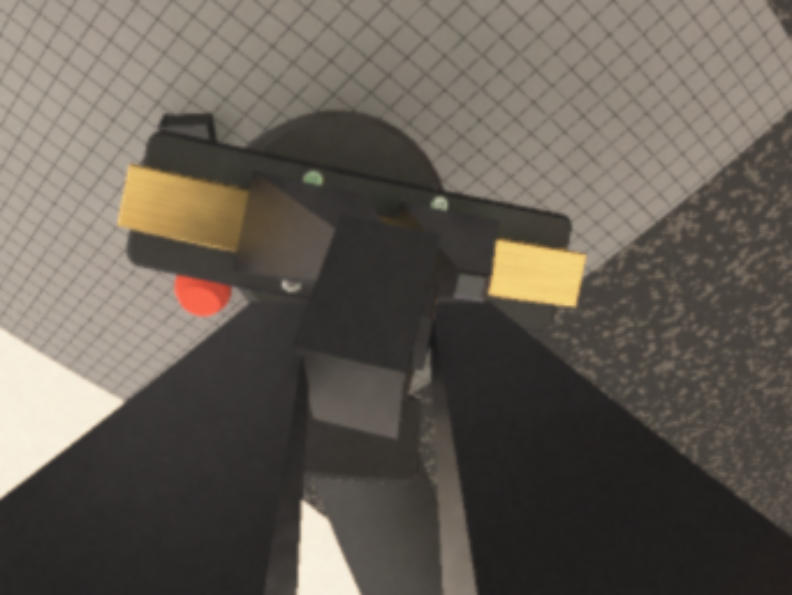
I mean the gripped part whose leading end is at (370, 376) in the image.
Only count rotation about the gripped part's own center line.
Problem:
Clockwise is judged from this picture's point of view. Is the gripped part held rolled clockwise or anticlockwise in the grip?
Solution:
Clockwise

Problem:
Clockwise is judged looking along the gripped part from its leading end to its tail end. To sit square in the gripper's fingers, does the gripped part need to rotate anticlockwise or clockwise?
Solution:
Clockwise

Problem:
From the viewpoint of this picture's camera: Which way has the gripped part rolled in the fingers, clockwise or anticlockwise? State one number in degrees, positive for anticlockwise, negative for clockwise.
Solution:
-14.7
